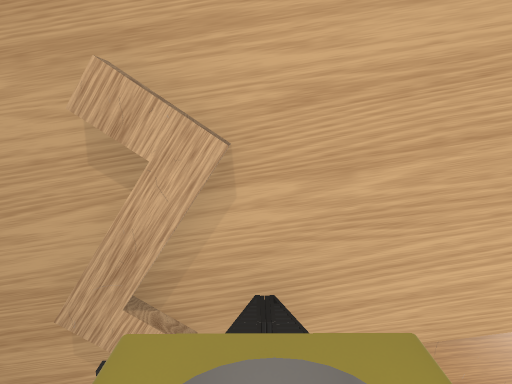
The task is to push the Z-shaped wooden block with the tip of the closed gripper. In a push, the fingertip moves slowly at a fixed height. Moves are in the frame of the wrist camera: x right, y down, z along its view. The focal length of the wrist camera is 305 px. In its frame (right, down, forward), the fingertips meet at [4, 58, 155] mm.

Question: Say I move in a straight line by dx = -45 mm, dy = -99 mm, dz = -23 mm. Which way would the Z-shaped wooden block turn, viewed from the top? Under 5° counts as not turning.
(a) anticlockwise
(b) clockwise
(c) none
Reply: a

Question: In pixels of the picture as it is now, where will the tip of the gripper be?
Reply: [162, 95]

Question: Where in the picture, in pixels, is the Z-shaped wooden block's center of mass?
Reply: [140, 235]
